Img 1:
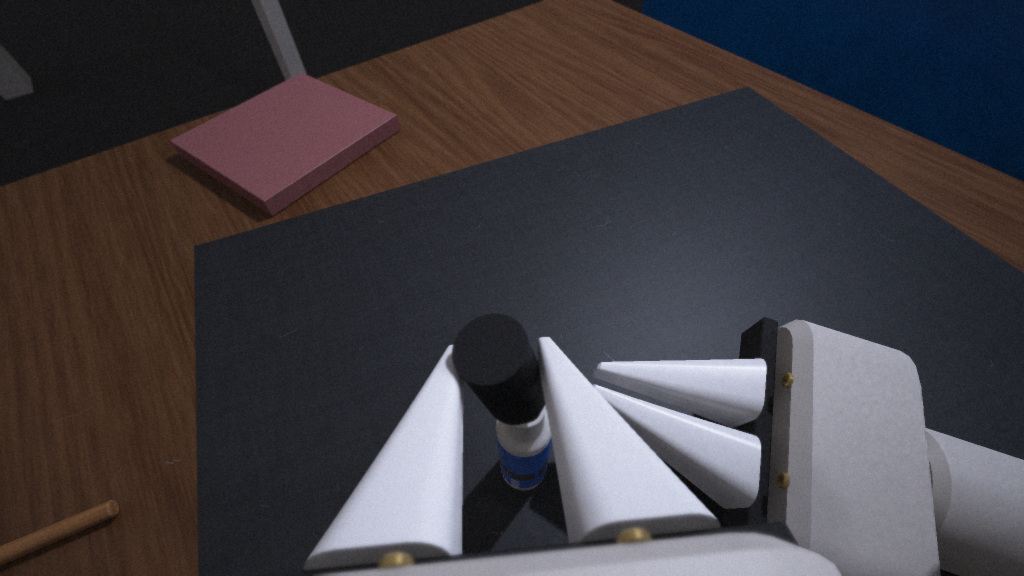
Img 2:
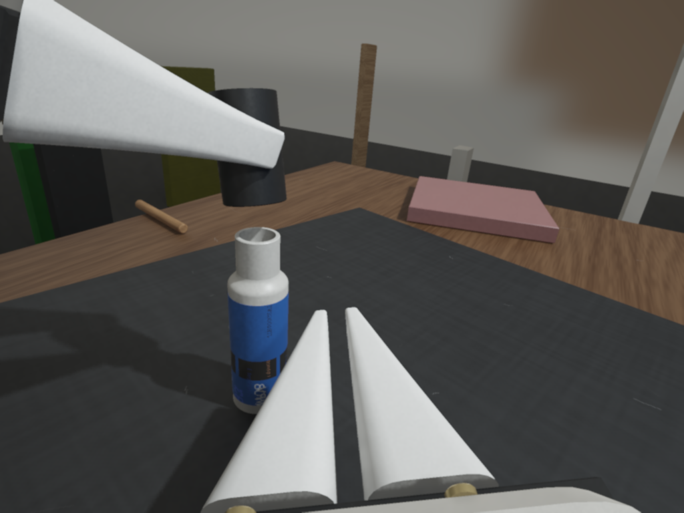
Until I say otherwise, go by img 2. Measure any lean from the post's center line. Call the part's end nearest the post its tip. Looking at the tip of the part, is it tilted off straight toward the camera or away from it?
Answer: Toward
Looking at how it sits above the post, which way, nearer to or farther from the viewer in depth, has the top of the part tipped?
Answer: Away from the viewer
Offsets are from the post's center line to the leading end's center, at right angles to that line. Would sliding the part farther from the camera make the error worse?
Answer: Yes
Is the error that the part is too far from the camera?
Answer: Yes
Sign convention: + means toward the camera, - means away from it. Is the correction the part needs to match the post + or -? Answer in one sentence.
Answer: The correction is +.
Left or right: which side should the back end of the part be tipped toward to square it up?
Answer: Right
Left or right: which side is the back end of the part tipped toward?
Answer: Left
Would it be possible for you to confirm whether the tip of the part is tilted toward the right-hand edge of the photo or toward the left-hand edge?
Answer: It is tilted toward the right-hand edge.
